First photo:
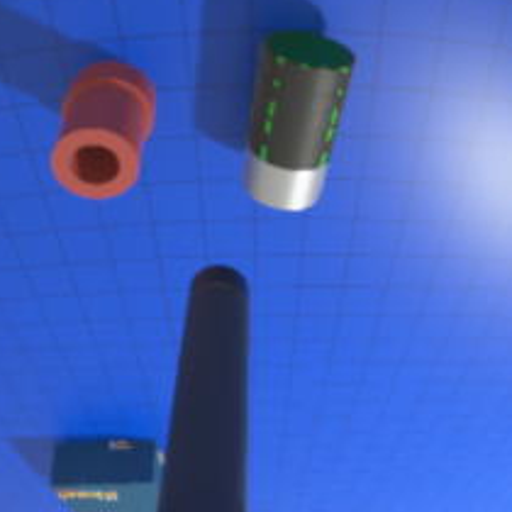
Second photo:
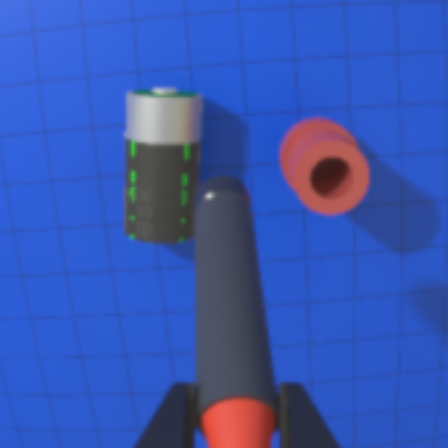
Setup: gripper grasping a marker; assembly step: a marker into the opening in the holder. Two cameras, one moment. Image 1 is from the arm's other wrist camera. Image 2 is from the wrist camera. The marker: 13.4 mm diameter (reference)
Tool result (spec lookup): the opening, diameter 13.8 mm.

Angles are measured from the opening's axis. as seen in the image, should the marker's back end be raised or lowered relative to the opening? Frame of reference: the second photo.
it should be raised.
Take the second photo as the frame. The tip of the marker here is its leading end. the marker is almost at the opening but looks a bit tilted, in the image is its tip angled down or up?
its tip is angled up.
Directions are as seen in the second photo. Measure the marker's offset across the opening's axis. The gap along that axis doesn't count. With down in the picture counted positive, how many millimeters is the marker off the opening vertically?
-4.8 mm
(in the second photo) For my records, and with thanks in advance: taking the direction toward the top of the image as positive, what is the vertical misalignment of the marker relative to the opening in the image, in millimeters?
+4.8 mm
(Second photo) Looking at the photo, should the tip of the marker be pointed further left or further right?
It should be pointed further right.
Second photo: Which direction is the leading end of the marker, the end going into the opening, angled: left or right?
left
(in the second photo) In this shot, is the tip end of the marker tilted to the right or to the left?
It's tilted to the left.
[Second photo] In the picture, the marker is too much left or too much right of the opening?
Too much left
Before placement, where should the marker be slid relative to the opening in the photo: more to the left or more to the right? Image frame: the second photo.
It should be slid more to the right.
